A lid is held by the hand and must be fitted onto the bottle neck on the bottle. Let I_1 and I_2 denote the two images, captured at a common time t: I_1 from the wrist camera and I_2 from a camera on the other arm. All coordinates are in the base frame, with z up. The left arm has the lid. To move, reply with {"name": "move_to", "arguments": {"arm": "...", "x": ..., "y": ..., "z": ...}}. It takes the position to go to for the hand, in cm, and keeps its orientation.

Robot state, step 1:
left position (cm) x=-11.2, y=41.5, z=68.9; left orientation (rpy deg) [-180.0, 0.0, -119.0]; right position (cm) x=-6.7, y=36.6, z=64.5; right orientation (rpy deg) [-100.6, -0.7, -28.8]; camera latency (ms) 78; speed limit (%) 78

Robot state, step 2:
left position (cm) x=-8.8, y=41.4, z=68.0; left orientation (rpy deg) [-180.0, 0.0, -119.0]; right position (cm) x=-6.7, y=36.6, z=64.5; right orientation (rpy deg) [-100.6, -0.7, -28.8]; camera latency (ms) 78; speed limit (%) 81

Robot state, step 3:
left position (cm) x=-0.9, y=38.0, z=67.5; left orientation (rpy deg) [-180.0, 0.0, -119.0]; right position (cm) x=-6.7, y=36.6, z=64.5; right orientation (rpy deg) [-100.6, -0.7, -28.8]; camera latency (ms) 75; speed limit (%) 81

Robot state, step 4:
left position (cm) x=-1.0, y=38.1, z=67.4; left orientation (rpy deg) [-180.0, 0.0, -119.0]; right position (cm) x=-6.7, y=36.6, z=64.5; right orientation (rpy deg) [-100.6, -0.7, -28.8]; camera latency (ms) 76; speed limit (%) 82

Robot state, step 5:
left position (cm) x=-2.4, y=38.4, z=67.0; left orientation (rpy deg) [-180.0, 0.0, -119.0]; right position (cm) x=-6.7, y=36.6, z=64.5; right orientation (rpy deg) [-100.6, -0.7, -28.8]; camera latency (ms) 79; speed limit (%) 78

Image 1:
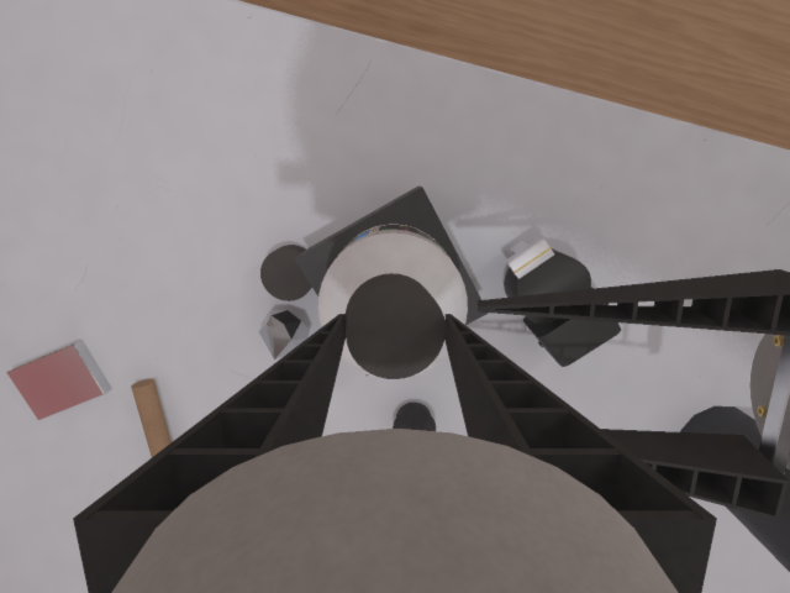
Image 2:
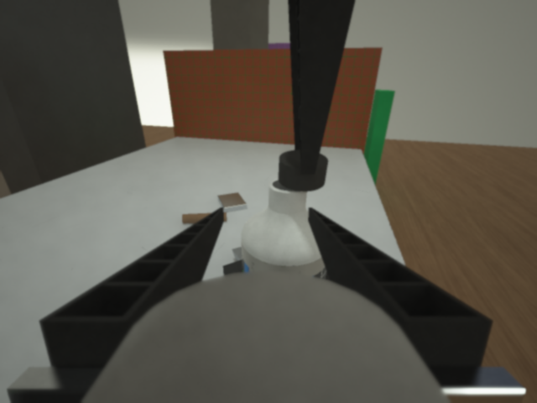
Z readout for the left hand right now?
67.0 cm
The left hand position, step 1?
x=-11.2, y=41.5, z=68.9
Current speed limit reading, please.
78%
